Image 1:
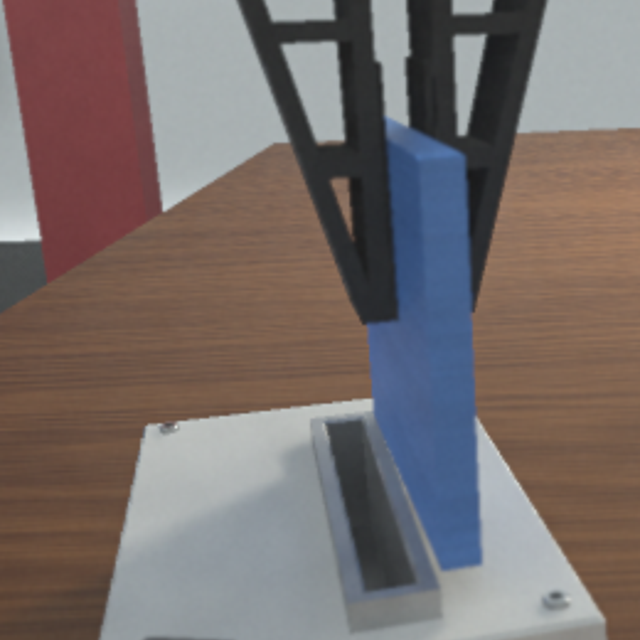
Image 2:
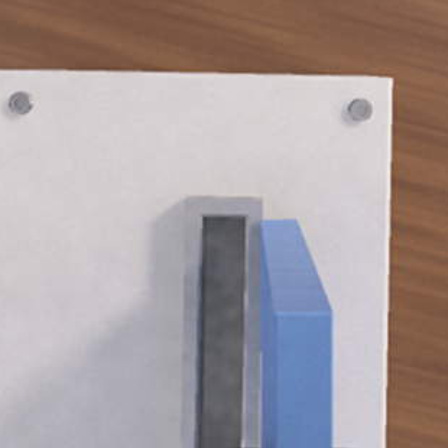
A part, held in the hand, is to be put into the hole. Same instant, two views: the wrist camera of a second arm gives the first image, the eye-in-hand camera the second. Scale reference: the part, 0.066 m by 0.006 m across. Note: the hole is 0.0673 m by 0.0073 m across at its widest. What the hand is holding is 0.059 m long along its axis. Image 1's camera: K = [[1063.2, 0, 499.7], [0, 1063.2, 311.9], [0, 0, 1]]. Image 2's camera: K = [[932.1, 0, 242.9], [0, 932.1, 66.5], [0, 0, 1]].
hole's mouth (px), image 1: [363, 488]
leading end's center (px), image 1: [419, 478]
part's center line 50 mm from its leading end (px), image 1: [401, 189]
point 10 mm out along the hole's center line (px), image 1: [358, 433]
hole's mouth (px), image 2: [220, 421]
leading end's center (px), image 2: [278, 419]
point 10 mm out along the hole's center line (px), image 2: [218, 445]
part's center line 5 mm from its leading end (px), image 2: [280, 430]
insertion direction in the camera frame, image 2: [0.00, 0.00, 1.00]
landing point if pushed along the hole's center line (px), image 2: [278, 418]
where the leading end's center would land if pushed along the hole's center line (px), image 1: [419, 479]
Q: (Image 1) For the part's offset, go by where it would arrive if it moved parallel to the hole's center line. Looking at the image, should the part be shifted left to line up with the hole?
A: Yes
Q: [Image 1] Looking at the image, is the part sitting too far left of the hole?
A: No
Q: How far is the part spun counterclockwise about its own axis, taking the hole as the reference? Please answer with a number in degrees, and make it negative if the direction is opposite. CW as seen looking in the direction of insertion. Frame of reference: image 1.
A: +1.1
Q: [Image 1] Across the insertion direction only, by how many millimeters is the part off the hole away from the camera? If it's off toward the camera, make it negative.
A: +1.7 mm
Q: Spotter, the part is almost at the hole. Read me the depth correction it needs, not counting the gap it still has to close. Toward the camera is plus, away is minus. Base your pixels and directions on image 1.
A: +1.7 mm
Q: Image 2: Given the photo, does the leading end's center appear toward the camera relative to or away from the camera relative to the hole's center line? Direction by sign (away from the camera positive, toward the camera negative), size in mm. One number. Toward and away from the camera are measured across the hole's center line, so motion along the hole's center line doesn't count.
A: -0.2
